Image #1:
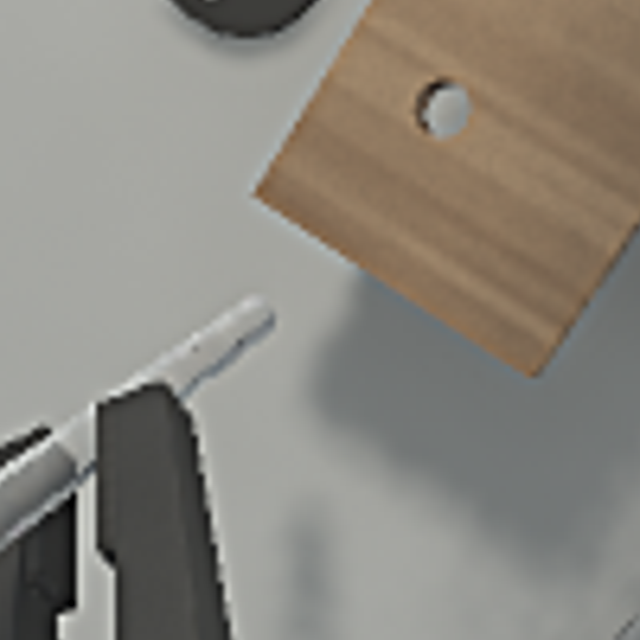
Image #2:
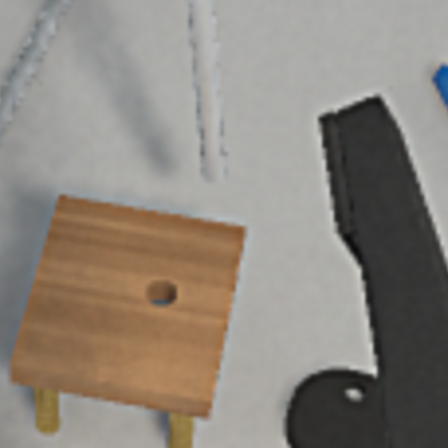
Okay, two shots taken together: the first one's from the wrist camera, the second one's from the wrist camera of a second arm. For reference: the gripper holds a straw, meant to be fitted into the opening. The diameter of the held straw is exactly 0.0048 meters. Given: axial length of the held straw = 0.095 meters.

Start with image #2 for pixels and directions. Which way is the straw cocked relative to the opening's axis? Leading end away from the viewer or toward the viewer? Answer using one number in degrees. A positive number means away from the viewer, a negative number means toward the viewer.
-6
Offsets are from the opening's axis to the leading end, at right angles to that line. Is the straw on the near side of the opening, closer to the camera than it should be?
No
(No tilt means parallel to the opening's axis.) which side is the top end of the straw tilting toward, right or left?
left
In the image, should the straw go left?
Yes
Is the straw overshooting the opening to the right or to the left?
right
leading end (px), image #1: [256, 317]
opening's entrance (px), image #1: [441, 108]
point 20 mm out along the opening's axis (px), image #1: [401, 92]
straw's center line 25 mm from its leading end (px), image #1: [202, 357]
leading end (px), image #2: [215, 175]
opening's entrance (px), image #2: [161, 293]
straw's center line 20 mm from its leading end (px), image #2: [208, 101]
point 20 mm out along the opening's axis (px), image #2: [165, 230]
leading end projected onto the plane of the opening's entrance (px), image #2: [214, 176]
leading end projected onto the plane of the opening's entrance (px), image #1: [257, 317]
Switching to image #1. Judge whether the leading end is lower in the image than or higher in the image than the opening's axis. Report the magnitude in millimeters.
23.2 mm lower
